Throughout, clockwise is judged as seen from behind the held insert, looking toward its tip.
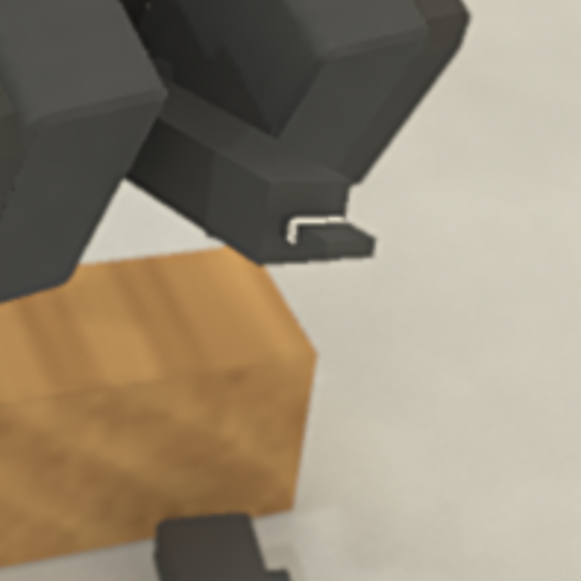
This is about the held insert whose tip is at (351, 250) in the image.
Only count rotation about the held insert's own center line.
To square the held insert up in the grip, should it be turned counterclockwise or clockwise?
Clockwise
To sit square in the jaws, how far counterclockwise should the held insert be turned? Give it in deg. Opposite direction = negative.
-12
